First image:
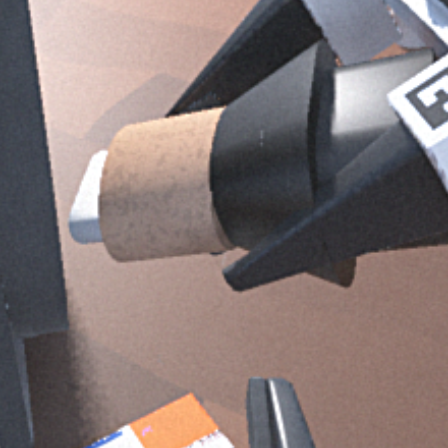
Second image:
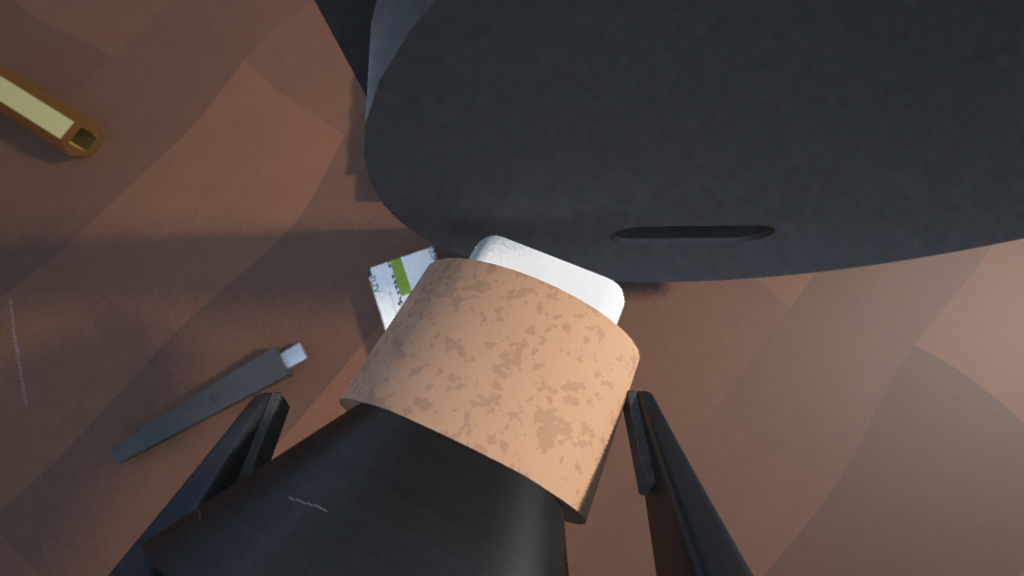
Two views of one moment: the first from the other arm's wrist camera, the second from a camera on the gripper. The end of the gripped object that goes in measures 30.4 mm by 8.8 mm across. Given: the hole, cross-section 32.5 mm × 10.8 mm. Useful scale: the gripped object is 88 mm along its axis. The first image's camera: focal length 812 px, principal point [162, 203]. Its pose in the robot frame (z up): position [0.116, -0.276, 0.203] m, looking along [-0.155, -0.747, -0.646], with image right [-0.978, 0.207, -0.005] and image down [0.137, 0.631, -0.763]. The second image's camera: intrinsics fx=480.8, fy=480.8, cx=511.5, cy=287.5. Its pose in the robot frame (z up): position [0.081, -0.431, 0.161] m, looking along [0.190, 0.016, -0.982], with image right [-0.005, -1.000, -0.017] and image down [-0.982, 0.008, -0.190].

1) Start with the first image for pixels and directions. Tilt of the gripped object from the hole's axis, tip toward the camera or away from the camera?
Away
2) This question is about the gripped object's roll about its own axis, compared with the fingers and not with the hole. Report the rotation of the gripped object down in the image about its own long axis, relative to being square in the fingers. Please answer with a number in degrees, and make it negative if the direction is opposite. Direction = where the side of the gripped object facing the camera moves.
-3
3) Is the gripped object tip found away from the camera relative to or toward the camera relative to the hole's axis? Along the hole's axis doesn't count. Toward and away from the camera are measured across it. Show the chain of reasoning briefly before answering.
The first image: tip at [88, 197], hole at [43, 159]
The second image: tip at [551, 269], hole at [690, 235]
Let g be the gap along the axis, d the offset away from the first image's camera, and s the offset downward in the first image
s ≈ 11.9 mm
In the first image it looks 9.9 mm out along the axis: 1.0 g - 0.02 d = 9.9
In the second image it looks -25.7 mm across the axis (right is positive): 0.53 d - 0.85 s = -25.7
Solving: g = 9.3 mm, d = -29.4 mm
Final answer: Toward
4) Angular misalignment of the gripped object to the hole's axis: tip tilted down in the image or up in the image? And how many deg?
Down, 2°
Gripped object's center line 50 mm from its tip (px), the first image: [275, 169]
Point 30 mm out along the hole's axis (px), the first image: [144, 146]
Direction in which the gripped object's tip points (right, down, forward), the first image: [-0.91, 0.13, 0.40]
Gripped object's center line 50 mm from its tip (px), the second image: [422, 531]
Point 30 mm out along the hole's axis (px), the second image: [701, 377]
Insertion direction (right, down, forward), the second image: [0.00, -0.98, 0.19]
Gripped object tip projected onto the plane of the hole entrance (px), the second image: [550, 223]
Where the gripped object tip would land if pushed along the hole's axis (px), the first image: [51, 202]
